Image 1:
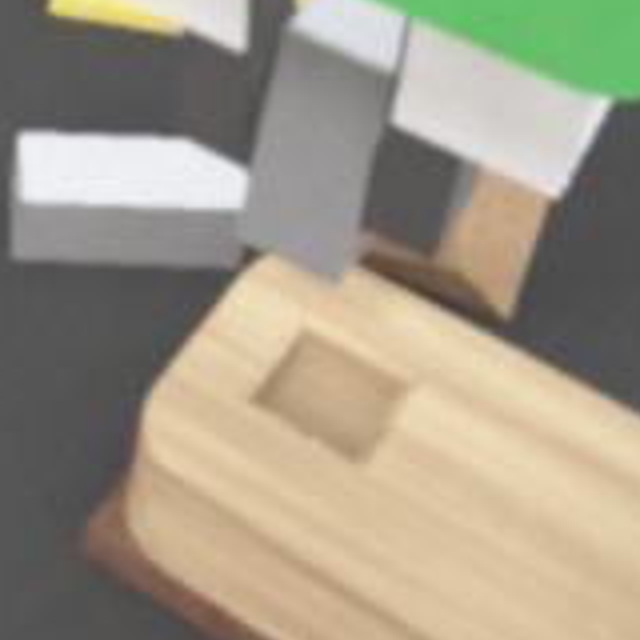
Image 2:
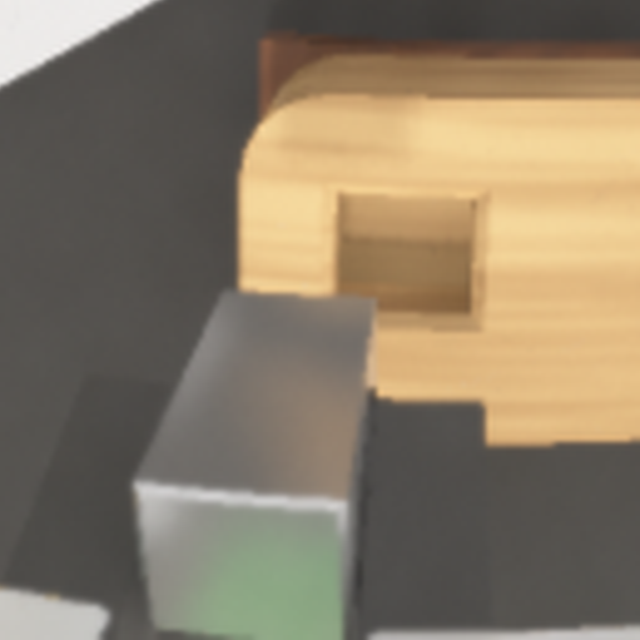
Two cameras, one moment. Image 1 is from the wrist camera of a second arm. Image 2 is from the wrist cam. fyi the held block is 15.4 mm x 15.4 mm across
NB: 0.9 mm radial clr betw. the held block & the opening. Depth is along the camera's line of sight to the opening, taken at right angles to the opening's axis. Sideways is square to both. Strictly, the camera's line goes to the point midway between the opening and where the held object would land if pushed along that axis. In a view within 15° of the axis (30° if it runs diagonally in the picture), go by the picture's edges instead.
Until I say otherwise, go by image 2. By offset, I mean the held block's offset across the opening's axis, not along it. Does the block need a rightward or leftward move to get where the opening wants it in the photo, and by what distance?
Rightward, 9.2 mm

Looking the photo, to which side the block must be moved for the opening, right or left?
Right

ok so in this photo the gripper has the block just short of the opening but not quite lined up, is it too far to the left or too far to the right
too far to the left
